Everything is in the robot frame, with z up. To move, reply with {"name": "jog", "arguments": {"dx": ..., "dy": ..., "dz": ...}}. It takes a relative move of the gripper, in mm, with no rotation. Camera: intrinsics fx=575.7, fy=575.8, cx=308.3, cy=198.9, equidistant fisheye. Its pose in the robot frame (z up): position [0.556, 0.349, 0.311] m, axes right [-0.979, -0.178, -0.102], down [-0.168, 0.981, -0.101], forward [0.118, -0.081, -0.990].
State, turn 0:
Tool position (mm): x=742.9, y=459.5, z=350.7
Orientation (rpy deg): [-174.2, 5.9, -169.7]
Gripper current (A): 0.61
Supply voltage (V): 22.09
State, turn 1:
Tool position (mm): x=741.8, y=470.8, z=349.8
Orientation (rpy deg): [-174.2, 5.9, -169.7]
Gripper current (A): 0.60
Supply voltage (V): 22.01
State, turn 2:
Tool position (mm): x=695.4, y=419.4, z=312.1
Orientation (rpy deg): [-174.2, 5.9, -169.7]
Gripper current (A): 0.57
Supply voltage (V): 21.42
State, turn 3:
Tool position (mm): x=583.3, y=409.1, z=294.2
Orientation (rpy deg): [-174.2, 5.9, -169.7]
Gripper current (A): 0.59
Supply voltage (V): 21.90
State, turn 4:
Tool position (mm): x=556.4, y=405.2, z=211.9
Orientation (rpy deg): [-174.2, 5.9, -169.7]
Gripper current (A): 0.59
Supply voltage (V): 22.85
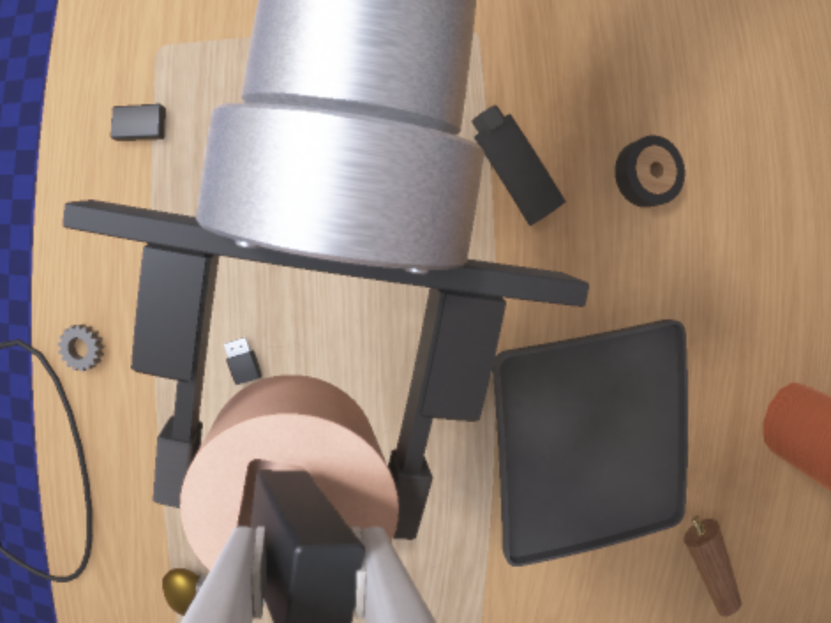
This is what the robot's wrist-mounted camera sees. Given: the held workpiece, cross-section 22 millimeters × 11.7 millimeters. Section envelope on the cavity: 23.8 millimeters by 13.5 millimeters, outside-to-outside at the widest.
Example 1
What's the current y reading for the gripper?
405.2 mm
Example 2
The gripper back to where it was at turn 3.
{"name": "jog", "arguments": {"dx": 26.9, "dy": 3.9, "dz": 82.3}}
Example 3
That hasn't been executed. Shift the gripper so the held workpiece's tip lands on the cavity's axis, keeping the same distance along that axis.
{"name": "jog", "arguments": {"dx": 1.7, "dy": 1.5, "dz": 0.2}}
